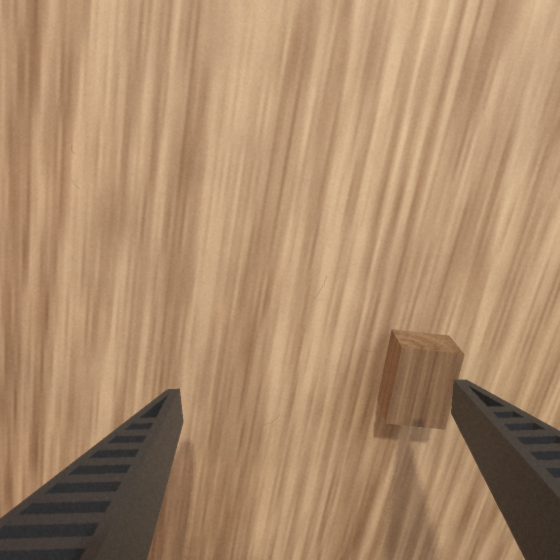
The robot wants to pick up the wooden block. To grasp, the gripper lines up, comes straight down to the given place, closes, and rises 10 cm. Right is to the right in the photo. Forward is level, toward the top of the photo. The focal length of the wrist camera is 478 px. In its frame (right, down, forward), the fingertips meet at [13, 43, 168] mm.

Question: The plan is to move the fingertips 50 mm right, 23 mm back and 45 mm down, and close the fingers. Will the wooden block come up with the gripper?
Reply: Yes

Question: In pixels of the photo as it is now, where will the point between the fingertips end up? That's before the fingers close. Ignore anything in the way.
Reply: [417, 391]

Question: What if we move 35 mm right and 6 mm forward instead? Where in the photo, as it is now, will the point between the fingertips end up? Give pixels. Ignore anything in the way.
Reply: [417, 386]

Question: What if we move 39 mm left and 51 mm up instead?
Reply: [176, 512]

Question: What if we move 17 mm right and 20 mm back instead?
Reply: [361, 448]

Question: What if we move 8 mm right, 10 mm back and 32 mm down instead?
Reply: [329, 381]

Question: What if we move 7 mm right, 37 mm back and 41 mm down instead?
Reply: [324, 423]

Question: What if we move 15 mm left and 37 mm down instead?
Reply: [275, 354]

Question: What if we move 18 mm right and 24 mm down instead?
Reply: [357, 368]
